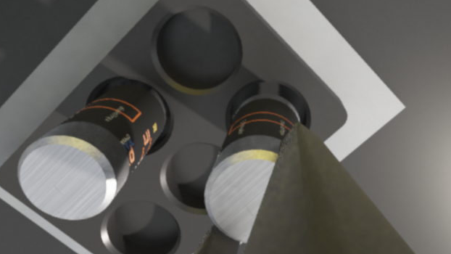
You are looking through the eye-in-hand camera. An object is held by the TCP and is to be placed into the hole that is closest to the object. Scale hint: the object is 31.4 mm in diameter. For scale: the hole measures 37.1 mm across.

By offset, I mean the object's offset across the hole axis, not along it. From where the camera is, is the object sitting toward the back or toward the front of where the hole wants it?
back
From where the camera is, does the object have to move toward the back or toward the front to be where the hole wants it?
front
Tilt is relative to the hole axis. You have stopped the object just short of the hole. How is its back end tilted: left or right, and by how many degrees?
Left, 2°
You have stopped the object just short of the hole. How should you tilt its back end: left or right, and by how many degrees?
Right, 2°
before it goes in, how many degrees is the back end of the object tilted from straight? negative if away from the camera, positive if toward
+3°
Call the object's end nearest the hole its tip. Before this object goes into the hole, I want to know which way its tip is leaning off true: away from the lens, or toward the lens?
Away from the lens
